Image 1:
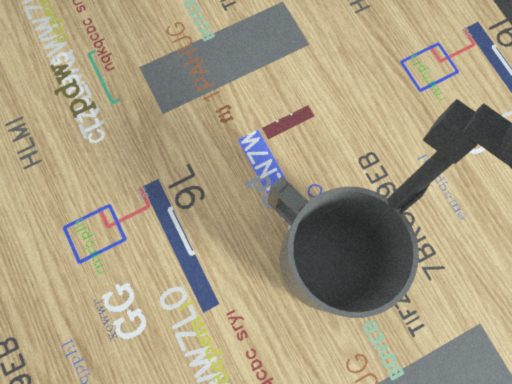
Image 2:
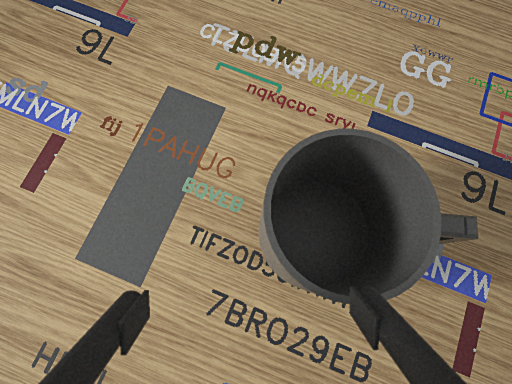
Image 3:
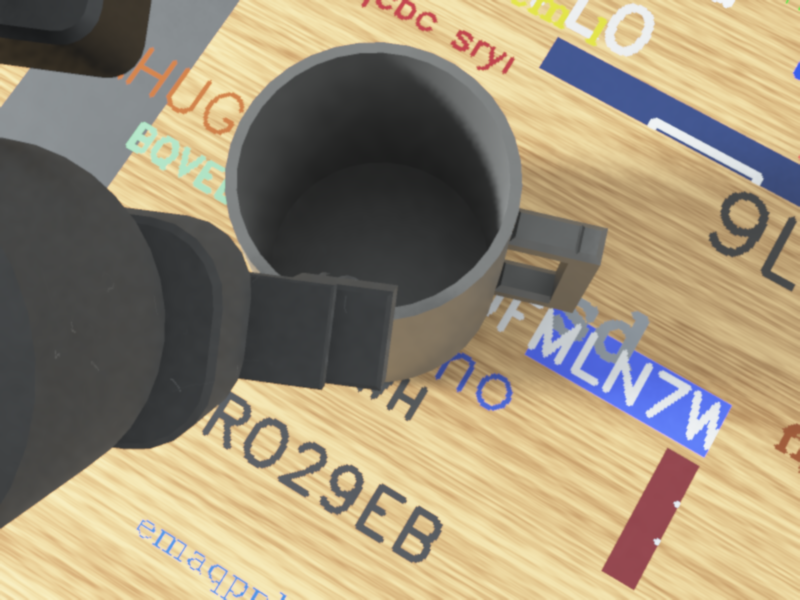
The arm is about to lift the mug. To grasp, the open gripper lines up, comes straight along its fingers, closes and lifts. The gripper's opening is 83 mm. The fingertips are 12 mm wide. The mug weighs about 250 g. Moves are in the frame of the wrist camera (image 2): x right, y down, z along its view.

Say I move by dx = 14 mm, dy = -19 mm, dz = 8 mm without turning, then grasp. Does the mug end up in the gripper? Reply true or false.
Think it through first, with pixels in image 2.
Open fingertips: (187, 253) and (375, 250)
Their height above the table: 100 mm
Way in: clear.
Between the pads: nothing. They close 8 mm short of it.
Answer: false
